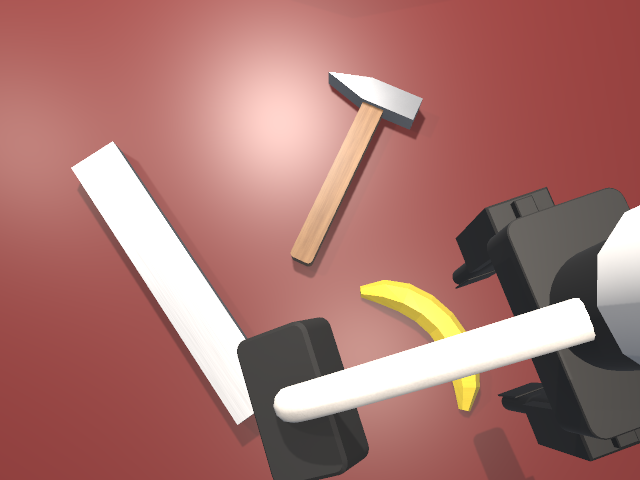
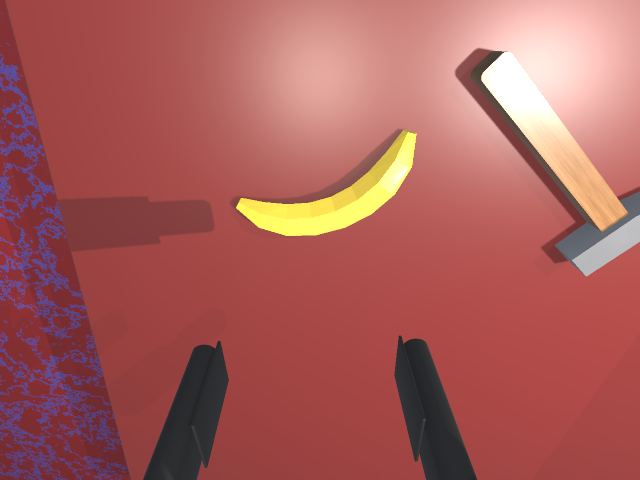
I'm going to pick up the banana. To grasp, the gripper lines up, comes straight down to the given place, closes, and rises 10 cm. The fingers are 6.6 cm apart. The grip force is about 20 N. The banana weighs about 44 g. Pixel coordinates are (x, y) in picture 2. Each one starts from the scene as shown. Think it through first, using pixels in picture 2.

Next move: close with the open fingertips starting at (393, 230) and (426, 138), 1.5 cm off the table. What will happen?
Way in: clear.
The fingers overlap it by 0.5 cm from their tips.
They meet a corner or a slope.
That's too steep for friction to hold.
Answer: It slips out of the fingers as they lift.

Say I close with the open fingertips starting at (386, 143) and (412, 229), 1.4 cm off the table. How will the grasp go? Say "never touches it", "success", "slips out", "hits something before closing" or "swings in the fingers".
Way in: clear.
The fingers overlap it by 0.8 cm from their tips.
They meet a corner or a slope.
That's too steep for friction to hold.
Answer: slips out

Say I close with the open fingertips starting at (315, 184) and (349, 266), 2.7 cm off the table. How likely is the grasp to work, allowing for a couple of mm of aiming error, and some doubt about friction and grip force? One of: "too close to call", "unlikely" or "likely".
Way in: clear.
Between the pads: nothing. They close 0.5 cm short of it.
Answer: unlikely

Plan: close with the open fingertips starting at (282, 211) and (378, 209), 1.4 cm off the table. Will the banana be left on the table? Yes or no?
Way in: a finger hits the banana at (381, 203).
Answer: Yes

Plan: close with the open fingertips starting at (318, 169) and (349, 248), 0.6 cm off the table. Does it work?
Way in: clear.
The fingers overlap it by 1.7 cm from their tips.
Width at the pads: 2.6 cm
Once gripped, the pads press on it head-on.
Weight: about 44 g
Center of mass: (333, 203), 0.7 cm horizontally from the middle of where it's gripped
The pads can hold that.
Answer: Yes

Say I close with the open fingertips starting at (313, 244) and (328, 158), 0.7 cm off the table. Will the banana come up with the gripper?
Way in: clear.
The fingers overlap it by 1.6 cm from their tips.
Width at the pads: 3.4 cm
Once gripped, the pads press on it head-on.
Weight: about 44 g
Center of mass: (333, 203), 1.4 cm horizontally from the middle of where it's gripped
The pads can hold that.
Answer: Yes
